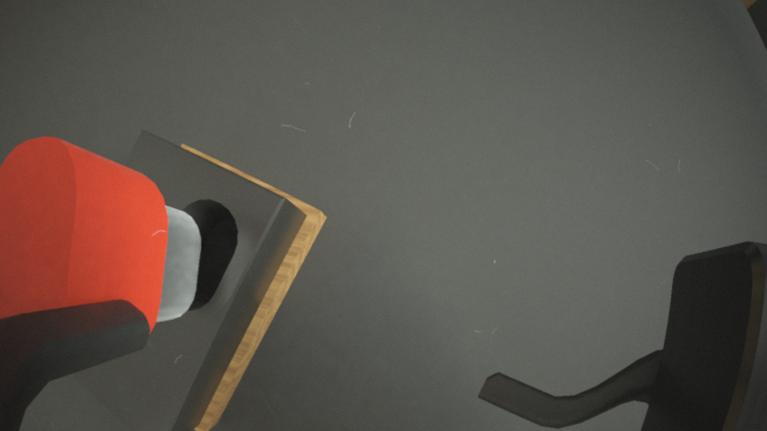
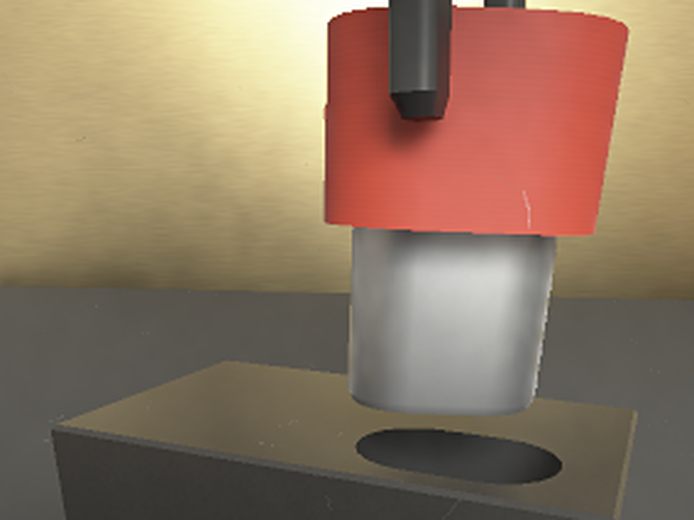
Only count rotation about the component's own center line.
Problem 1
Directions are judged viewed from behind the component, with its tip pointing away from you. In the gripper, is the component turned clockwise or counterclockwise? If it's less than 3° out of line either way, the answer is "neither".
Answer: Counterclockwise
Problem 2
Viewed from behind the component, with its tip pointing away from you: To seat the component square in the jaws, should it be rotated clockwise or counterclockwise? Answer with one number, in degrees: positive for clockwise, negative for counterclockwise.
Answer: +21.8
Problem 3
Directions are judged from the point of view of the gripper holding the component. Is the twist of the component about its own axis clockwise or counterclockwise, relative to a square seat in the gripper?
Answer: Counterclockwise
